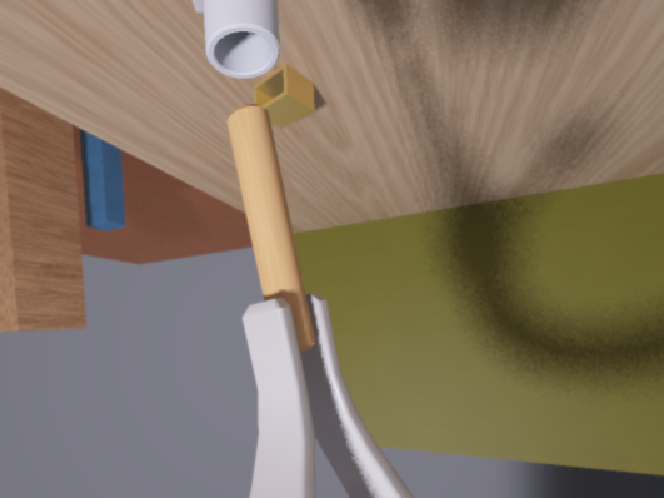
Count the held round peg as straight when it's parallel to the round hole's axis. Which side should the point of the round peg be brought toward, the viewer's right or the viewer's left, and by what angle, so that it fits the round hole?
The viewer's right, 9.3°

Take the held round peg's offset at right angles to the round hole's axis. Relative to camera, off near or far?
Near
